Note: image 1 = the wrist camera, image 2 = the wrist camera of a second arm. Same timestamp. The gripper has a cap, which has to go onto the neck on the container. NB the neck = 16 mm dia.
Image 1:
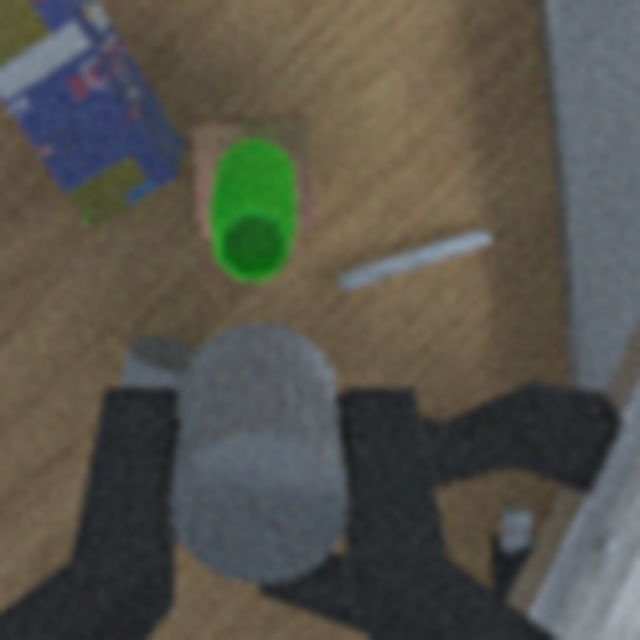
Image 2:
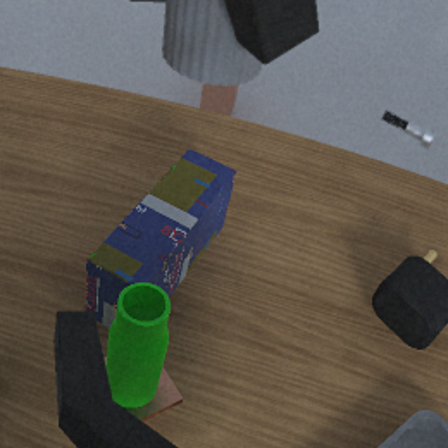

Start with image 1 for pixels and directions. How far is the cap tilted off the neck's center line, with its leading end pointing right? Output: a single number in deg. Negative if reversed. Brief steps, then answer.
Leading end at (259, 390)
30 mm back along its center line: (259, 504)
If it were straight, that would be at (259, 504)
The difference has a component of 0.0 px right
At about 8.63 px/mm, that's 0.0 / 8.63 = 0.0 mm
Its back end leans asin(0.0 / 30) = 0° that way
Final answer: 0
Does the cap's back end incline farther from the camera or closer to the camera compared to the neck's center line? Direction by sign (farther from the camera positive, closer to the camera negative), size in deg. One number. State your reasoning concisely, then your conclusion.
If it were straight, the cap would be seen about 26° from end-on
It's seen about 26° from end-on
Its back end leans 26 - 26 = 0°
Final answer: 0
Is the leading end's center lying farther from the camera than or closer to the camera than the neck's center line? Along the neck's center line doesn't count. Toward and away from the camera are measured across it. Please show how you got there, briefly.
Image 1: leading end at (259, 390), neck at (252, 246)
Image 2: leading end at (212, 57), neck at (144, 303)
Let g be the gap along the axis, d the offset away from image 1's camera, and s the offset to the right in image 1
s ≈ 1.5 mm
In image 1 it looks 19.9 mm out along the axis: 0.33 g + 0.95 d - 0.01 s = 19.9
In image 2 it looks 51.2 mm out along the axis: 0.58 g - 0.44 d - 0.68 s = 51.2
Solving: g = 83.8 mm, d = -8.2 mm
Final answer: Closer
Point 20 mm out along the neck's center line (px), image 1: (251, 280)
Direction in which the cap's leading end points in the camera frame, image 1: [-0.02, -0.41, 0.91]
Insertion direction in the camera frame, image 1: [-0.02, -0.41, 0.91]
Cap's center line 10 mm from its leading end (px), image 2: (218, 15)
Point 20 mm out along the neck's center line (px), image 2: (150, 260)
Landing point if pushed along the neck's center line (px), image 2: (169, 298)
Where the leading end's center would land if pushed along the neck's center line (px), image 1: (260, 210)
